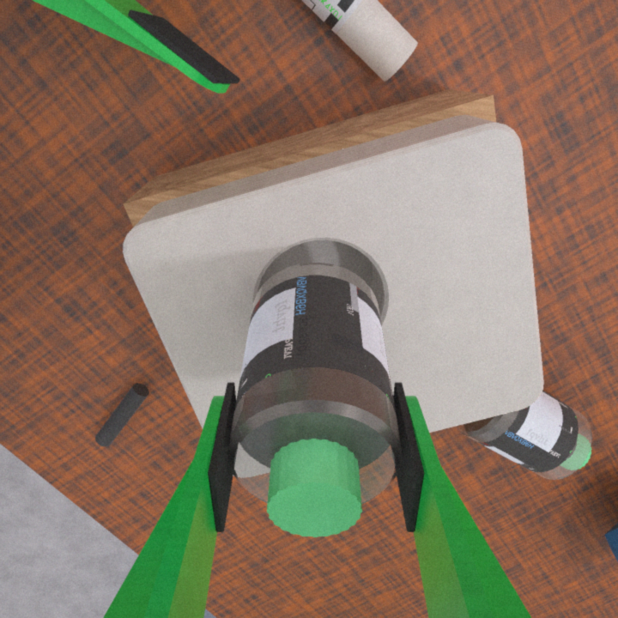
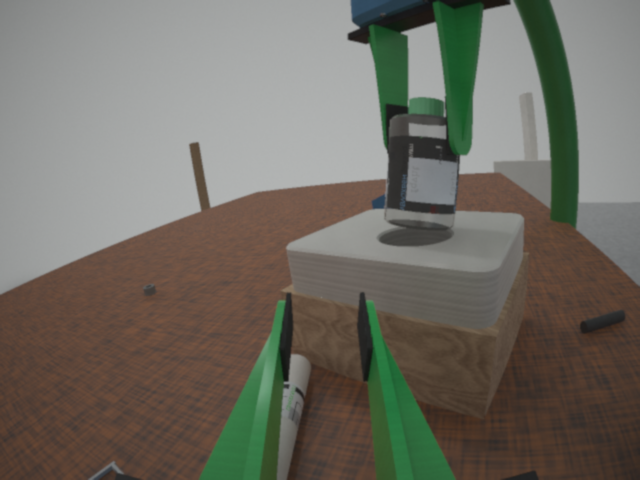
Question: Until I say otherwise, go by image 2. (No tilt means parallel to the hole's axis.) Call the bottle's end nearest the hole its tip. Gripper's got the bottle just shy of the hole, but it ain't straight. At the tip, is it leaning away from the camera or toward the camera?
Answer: Toward
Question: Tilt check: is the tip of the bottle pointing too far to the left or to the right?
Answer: left
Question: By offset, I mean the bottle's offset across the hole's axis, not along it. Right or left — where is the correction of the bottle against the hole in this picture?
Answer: Left
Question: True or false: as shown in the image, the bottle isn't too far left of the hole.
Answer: True
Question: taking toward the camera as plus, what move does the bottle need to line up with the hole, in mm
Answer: -0.8 mm
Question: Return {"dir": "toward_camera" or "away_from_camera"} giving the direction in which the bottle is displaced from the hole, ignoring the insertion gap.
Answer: {"dir": "toward_camera"}
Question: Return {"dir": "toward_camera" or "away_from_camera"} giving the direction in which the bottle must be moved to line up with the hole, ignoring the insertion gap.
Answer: {"dir": "away_from_camera"}
